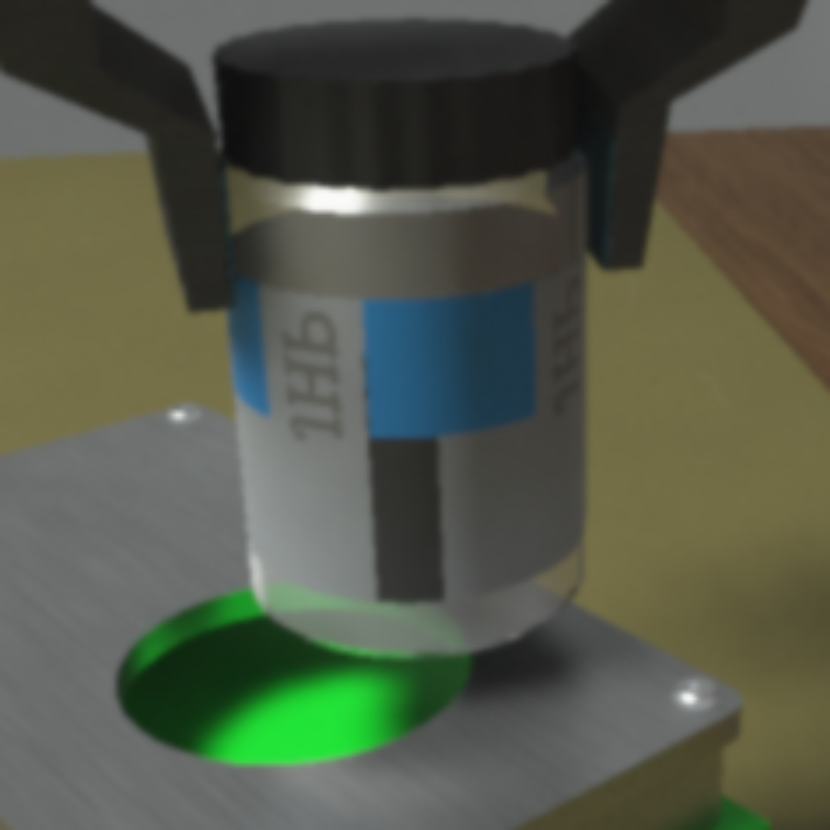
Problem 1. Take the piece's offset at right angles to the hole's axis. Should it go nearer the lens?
Yes
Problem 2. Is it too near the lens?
No
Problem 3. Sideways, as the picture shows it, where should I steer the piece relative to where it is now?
Further left
